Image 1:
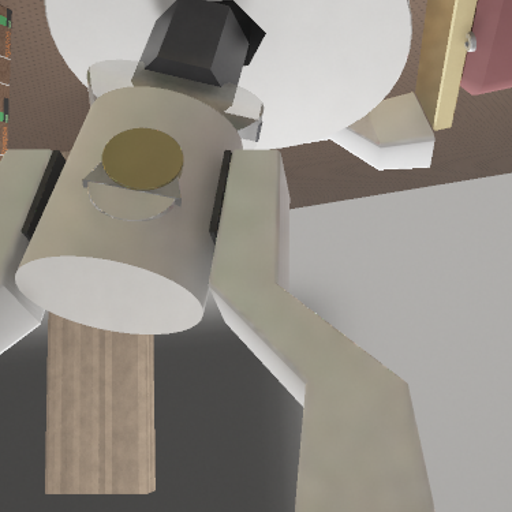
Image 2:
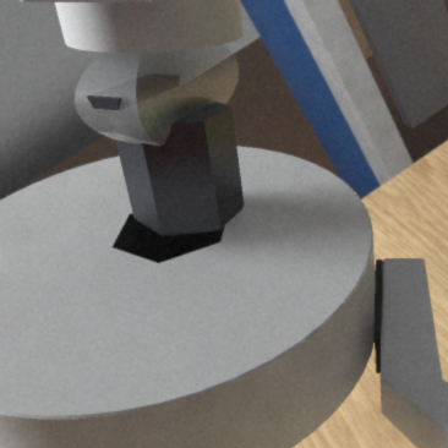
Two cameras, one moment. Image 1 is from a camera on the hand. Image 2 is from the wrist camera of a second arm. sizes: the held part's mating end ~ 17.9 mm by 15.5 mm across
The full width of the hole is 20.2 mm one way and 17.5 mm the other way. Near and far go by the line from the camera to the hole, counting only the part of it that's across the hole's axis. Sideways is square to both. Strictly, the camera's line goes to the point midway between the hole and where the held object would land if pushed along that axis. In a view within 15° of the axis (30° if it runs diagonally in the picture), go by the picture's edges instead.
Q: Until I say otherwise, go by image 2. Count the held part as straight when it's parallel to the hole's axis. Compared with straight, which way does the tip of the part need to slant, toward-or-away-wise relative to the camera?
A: Away from the camera
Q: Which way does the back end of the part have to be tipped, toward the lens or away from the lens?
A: Toward the lens
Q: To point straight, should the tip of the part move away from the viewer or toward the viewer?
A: away
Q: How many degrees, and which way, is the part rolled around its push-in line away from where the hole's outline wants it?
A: 16° clockwise.
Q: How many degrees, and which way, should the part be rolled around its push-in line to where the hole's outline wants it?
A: 16° counterclockwise.
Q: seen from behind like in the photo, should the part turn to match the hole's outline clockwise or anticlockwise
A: anticlockwise
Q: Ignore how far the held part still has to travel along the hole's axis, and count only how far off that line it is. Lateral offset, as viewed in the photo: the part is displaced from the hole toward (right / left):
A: Right
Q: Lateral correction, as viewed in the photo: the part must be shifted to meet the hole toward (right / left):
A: Left
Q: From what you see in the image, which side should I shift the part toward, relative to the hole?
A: The left
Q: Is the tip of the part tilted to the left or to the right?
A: The tip is tilted to the left.
